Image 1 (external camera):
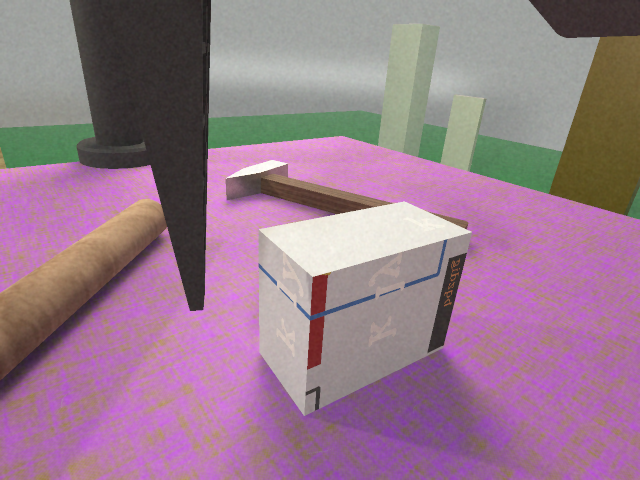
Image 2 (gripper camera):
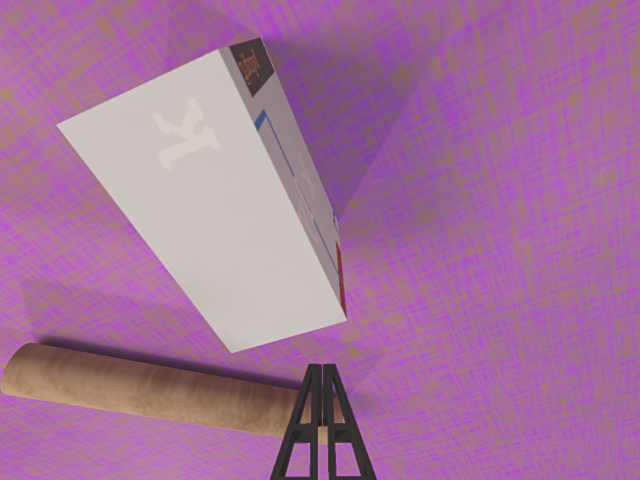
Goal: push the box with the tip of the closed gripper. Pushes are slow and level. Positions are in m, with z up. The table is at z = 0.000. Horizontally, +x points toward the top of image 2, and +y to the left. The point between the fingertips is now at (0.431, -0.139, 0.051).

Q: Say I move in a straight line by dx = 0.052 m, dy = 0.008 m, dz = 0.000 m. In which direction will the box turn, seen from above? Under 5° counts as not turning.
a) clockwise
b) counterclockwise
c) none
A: b

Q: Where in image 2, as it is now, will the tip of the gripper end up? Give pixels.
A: (297, 258)

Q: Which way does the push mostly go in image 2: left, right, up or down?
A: up

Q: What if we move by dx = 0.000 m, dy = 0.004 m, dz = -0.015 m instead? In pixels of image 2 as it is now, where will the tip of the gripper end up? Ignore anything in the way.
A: (312, 338)

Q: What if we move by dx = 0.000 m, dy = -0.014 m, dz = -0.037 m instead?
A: (350, 302)

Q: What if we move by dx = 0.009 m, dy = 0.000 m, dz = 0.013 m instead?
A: (322, 380)
